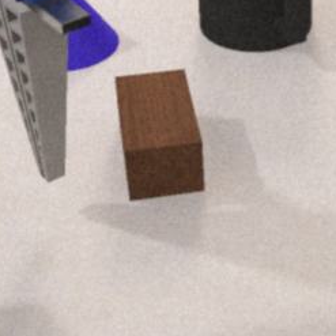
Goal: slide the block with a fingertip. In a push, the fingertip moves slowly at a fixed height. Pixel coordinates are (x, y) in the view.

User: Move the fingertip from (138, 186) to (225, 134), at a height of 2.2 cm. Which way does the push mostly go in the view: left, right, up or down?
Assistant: right

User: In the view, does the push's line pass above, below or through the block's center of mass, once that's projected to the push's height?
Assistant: Below it

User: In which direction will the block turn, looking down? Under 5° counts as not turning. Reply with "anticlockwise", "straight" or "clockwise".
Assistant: anticlockwise
